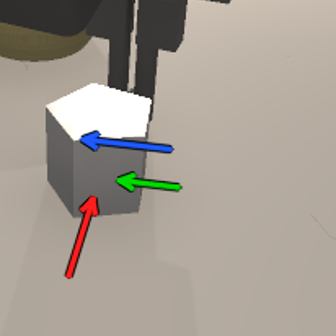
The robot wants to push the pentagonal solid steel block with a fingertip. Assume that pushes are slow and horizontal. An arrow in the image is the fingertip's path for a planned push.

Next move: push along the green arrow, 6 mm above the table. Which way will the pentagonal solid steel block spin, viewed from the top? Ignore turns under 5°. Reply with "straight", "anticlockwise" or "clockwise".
straight
